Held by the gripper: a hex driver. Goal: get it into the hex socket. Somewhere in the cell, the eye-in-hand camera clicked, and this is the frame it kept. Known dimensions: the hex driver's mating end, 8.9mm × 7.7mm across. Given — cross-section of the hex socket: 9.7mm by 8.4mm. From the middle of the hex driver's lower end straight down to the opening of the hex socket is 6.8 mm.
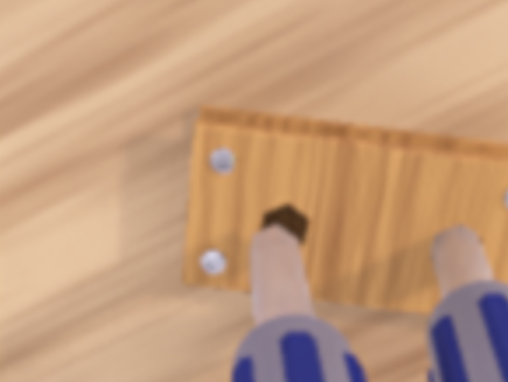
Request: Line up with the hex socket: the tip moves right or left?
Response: right
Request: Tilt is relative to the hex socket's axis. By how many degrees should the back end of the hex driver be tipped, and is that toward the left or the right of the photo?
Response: 5°, toward the left.
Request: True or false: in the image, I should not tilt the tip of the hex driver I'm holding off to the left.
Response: True
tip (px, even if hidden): (273, 248)
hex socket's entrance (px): (284, 229)
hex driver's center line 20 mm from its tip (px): (280, 294)
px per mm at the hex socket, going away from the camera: 5.4
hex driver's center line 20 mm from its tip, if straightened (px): (269, 293)
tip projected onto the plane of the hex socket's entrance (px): (274, 234)
